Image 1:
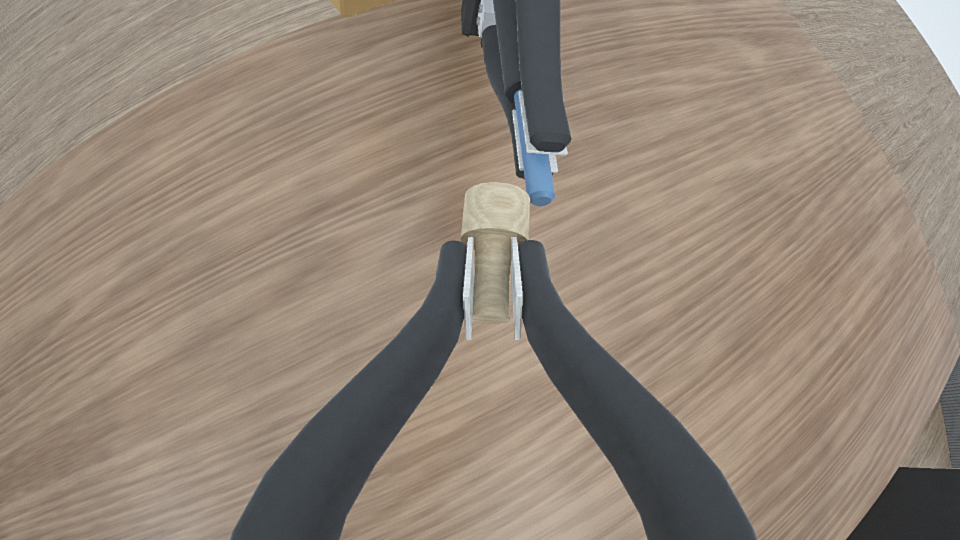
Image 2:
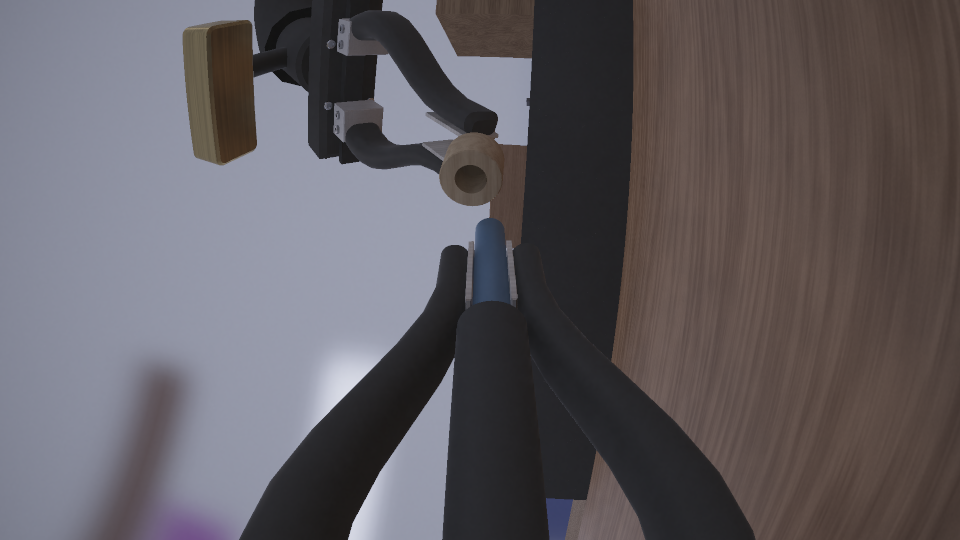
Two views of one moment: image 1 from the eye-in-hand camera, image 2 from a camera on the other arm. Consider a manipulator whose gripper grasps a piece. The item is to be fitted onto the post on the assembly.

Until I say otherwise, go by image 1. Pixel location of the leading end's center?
[497, 197]

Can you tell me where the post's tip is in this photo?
[541, 201]

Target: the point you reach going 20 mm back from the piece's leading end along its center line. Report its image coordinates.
[492, 263]

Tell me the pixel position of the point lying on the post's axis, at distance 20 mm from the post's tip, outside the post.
[549, 261]

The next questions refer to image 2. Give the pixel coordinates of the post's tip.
[489, 228]

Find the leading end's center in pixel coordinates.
[470, 179]

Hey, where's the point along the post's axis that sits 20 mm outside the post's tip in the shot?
[489, 202]

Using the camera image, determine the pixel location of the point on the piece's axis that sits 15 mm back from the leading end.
[475, 157]

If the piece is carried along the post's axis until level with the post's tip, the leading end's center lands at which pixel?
[470, 182]

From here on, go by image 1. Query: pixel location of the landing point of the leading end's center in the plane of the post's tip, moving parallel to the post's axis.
[496, 190]

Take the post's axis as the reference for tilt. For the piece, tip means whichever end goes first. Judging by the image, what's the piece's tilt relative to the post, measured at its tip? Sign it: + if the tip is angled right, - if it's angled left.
8°

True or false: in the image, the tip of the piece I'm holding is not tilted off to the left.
True

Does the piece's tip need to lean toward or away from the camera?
It needs to lean away from the camera.

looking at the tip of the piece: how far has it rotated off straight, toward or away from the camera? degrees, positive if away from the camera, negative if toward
-2°

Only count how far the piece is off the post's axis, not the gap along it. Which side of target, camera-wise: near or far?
Near.

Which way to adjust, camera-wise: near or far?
Far.

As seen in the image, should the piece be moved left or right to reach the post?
Right

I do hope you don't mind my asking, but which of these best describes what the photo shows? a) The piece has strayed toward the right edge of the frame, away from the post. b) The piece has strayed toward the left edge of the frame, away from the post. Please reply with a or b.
b

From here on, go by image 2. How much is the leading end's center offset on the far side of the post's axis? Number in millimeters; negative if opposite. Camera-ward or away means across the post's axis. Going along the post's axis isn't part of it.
-14.8

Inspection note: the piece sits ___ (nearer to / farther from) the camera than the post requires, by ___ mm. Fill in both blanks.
Nearer to, 14.8 mm
